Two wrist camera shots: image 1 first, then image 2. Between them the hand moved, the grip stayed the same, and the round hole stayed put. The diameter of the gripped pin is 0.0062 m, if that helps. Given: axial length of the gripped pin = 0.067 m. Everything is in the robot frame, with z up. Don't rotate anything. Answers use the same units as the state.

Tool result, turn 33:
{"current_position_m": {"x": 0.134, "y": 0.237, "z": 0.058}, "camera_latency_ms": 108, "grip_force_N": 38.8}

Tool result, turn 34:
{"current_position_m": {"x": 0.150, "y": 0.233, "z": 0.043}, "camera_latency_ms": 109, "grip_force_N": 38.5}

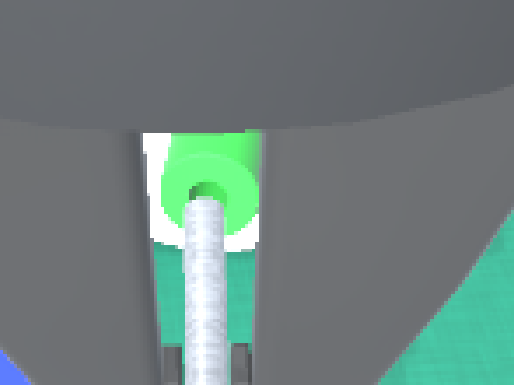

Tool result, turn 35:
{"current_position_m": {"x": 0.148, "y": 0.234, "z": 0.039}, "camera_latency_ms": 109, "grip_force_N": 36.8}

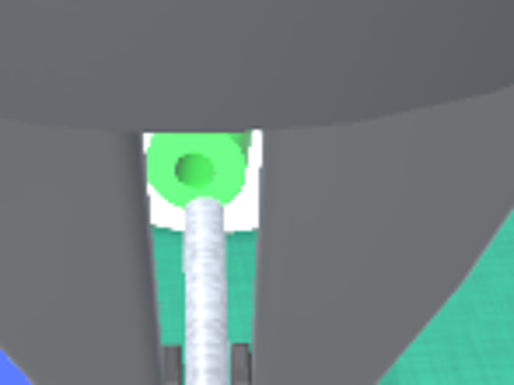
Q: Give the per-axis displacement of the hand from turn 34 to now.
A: {"x": -0.002, "y": 0.001, "z": -0.004}
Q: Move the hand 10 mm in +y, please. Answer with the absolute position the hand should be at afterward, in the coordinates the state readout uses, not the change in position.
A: {"x": 0.148, "y": 0.244, "z": 0.039}
